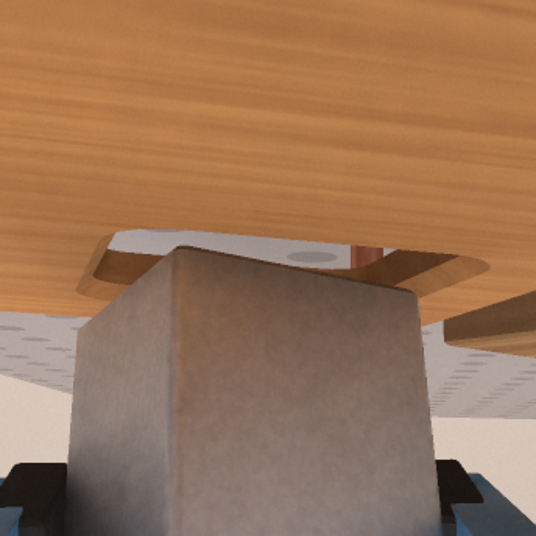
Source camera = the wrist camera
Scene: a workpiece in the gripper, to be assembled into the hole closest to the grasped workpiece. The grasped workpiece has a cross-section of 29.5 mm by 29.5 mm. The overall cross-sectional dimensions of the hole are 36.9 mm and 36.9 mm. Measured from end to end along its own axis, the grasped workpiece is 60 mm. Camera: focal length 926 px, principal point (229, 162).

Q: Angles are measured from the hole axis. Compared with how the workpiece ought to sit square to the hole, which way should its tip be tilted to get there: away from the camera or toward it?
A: Toward it

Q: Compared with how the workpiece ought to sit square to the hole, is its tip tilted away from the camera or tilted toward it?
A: Away from the camera

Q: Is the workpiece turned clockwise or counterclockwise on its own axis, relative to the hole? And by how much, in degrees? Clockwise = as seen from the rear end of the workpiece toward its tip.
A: 13.5 degrees clockwise

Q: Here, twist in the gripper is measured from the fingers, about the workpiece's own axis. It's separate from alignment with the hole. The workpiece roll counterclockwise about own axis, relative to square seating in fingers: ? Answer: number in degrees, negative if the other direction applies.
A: -27.9

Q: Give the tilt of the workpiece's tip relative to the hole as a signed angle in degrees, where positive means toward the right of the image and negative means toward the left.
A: -2.2°

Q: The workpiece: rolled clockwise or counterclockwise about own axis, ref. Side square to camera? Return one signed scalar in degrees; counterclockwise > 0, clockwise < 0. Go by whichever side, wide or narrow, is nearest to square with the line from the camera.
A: -28.2

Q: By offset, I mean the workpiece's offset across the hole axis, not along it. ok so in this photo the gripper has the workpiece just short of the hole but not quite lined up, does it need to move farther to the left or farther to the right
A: farther to the right

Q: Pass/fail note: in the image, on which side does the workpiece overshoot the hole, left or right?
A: Left

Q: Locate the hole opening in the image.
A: (263, 281)

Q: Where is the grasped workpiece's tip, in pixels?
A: (239, 308)

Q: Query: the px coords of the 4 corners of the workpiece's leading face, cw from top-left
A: (82, 326), (180, 244), (412, 289), (283, 356)

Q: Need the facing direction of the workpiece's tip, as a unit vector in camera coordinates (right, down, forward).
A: [0.00, -0.88, 0.47]

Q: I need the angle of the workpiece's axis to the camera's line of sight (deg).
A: 70.7

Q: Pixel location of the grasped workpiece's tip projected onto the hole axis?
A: (263, 308)

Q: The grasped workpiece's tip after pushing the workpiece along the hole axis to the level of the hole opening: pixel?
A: (240, 282)
